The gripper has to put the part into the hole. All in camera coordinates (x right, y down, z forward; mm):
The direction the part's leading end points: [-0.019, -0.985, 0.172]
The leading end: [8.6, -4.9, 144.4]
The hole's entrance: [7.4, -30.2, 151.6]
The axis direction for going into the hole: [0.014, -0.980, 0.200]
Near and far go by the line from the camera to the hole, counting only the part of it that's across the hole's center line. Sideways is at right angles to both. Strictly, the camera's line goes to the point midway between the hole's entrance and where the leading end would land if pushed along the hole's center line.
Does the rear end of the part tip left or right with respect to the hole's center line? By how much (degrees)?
Right, 2°
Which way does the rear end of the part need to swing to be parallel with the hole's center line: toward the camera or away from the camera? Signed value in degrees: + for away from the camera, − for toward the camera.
-2
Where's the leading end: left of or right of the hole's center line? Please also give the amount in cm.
Right, 0.17 cm
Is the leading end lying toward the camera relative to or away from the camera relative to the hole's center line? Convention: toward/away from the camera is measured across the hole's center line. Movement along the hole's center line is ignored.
Toward
